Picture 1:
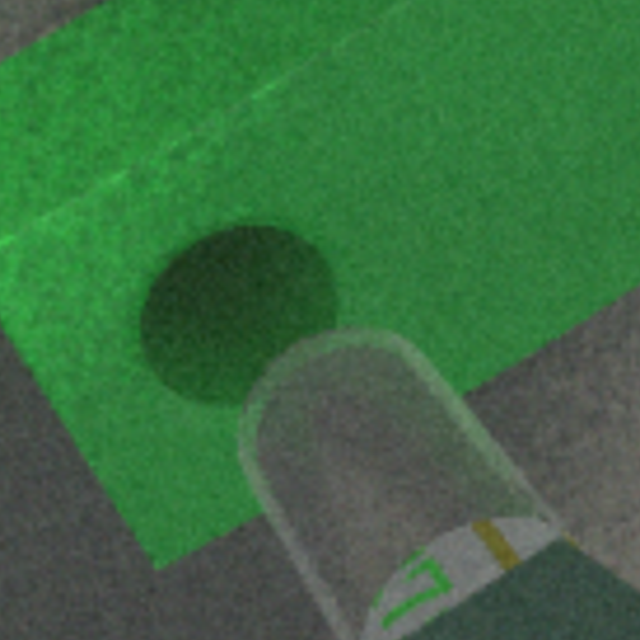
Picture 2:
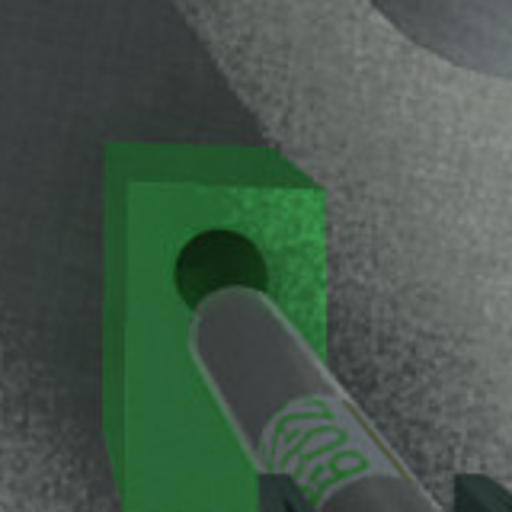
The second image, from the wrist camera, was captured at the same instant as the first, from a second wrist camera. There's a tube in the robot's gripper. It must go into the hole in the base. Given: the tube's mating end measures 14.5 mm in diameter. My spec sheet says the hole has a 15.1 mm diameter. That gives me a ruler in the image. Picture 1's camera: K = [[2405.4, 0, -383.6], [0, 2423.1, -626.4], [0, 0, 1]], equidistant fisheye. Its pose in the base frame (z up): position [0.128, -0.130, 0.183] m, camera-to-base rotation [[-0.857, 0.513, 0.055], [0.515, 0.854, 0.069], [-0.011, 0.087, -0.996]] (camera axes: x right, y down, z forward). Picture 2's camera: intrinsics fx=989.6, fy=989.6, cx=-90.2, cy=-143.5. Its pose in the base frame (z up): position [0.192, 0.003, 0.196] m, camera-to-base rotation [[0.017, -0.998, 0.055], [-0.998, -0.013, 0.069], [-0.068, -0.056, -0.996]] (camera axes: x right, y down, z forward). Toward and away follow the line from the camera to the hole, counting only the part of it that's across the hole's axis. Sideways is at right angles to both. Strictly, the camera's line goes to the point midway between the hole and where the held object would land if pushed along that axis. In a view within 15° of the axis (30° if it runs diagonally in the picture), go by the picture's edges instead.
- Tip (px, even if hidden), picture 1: (336, 418)
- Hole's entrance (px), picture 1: (245, 327)
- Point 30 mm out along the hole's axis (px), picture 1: (354, 544)
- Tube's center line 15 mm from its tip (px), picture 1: (402, 514)
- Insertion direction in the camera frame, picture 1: [0.01, -0.09, 1.00]
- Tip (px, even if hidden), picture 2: (234, 332)
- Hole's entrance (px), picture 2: (223, 279)
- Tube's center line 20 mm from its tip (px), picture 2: (285, 407)
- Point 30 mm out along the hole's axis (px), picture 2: (279, 363)
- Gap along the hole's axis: 13.9 mm
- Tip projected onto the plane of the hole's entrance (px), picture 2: (212, 295)
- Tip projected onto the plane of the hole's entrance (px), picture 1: (287, 326)
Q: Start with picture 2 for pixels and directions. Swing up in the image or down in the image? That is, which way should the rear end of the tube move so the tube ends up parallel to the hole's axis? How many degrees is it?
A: 3° up
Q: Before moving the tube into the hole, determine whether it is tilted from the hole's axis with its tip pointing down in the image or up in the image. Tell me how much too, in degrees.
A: 3° up
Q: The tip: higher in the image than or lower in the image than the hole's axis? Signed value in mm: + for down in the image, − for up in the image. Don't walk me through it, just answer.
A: 2.6
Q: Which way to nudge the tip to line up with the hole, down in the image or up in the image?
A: Up
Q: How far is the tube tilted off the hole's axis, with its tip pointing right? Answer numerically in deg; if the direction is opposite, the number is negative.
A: -4
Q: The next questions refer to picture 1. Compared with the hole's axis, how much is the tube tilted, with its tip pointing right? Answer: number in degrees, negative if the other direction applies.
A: -3
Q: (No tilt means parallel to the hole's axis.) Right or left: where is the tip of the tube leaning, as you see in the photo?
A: left
